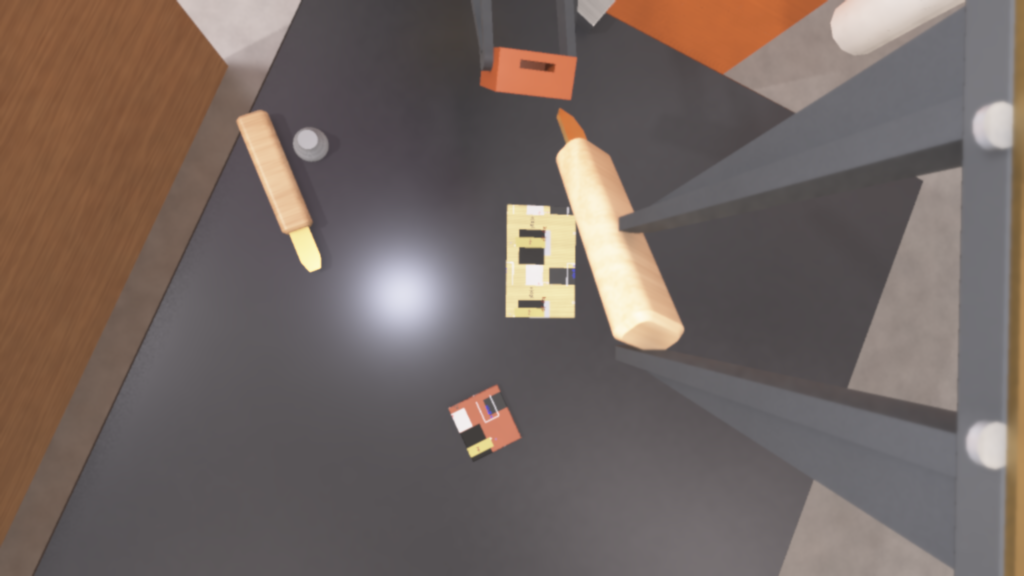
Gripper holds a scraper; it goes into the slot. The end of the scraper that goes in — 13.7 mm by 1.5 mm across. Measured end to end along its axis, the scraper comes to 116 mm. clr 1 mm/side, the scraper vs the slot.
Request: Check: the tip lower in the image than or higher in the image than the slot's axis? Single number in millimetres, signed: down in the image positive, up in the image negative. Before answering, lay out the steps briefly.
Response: Tip at (566, 113), slot at (537, 66)
Gap along the axis ≈ 23.9 mm
Pushed straight in, it lands at (551, 108)
Its miss has a component of 42.3 px down in the image
Scale that way ≈ 2.39 px/mm
Offset = 42.3 / 2.39 = 17.7 mm
Answer: 17.7
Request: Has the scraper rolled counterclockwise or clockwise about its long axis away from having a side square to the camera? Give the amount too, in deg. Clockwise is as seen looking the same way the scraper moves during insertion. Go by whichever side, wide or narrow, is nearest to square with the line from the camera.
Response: Counterclockwise, 29 degrees
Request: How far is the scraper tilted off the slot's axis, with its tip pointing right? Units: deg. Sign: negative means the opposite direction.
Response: 1
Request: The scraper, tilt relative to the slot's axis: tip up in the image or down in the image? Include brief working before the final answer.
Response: Tip at (566, 113)
50 mm back along its center line: (595, 189)
If it were straight, that would be at (606, 127)
The difference has a component of 64.5 px down in the image
At about 2.93 px/mm, that's 64.5 / 2.93 = 22.0 mm
Its back end leans asin(22.0 / 50) = 26° that way, so its tip points up in the image
Answer: Up
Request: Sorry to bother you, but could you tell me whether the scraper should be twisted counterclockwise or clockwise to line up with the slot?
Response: Counterclockwise
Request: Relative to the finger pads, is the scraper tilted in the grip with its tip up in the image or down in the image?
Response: Up
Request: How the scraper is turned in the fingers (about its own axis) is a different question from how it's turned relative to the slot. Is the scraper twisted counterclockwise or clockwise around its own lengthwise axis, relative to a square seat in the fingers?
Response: Clockwise
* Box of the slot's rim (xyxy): [519, 59, 555, 72]
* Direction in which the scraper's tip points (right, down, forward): [-0.15, -0.74, 0.65]
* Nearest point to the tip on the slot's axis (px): (551, 67)
